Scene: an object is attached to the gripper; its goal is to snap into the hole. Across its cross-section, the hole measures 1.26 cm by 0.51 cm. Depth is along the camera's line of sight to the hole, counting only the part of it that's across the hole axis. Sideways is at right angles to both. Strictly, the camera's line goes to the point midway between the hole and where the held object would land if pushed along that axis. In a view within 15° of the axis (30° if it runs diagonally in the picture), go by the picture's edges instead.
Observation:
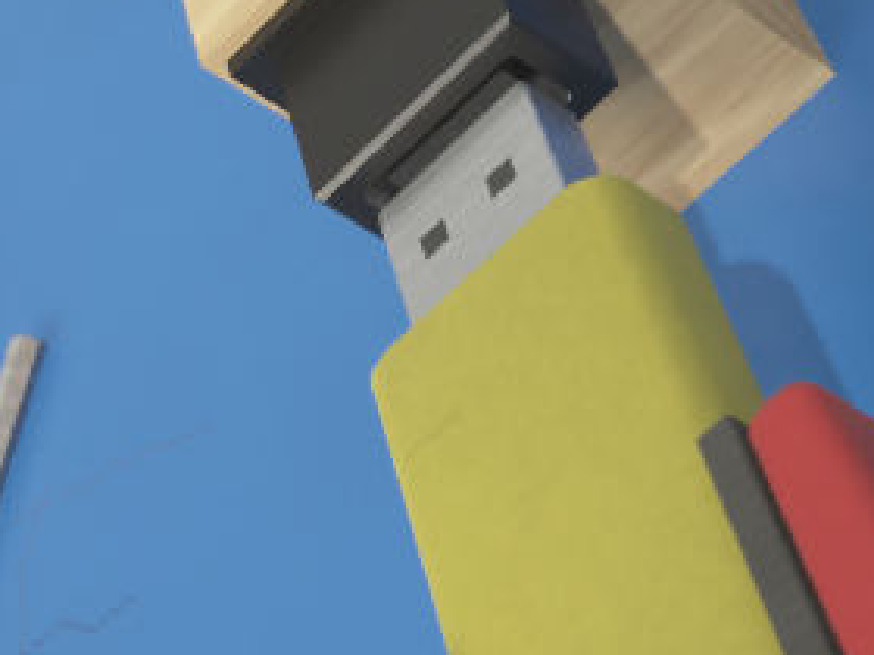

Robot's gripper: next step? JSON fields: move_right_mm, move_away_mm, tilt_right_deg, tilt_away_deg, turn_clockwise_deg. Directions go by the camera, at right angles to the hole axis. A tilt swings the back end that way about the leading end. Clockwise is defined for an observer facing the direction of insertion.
{"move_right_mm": -0.1, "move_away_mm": -0.2, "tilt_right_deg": 0, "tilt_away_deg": 0, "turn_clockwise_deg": 0}
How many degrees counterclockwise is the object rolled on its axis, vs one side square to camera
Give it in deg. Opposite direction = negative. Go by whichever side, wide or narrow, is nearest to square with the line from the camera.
31
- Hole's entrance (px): [466, 146]
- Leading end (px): [474, 164]
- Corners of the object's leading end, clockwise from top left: [374, 213], [519, 76], [577, 114], [431, 248]
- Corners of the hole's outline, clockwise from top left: [359, 196], [510, 53], [575, 95], [423, 235]
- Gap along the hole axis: 1.5 mm
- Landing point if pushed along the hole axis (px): [468, 148]
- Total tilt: 0°
